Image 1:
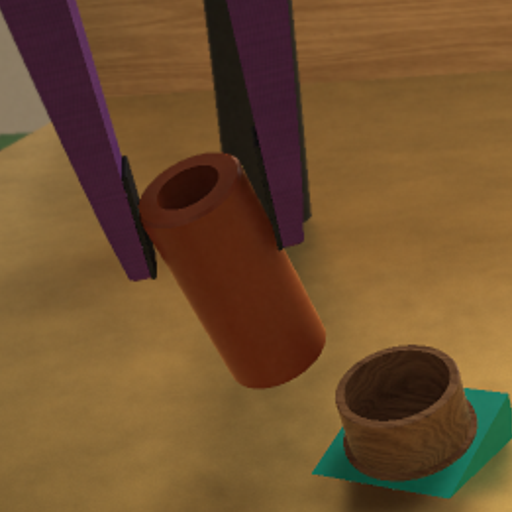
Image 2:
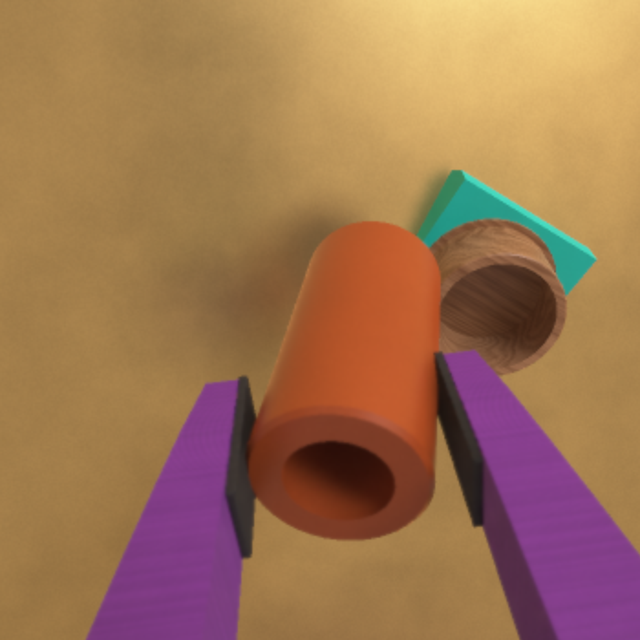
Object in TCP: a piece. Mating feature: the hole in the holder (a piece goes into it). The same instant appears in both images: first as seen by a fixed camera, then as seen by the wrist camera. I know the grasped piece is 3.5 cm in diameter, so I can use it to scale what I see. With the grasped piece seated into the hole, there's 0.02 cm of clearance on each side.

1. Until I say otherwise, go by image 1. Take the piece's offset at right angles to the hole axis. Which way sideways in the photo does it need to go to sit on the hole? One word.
right
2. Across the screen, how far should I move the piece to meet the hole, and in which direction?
34.0 mm to the right
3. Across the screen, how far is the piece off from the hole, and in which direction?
34.0 mm to the left
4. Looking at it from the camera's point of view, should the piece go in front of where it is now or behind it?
front
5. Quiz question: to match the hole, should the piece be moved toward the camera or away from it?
Toward it
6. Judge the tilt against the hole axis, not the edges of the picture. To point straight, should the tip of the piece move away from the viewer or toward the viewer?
toward
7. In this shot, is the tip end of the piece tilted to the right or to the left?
It's tilted to the right.
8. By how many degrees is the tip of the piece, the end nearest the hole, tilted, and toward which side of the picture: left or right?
8° to the right
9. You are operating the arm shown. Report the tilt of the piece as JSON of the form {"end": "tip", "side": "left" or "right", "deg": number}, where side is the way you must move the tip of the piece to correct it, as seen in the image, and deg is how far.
{"end": "tip", "side": "left", "deg": 8}
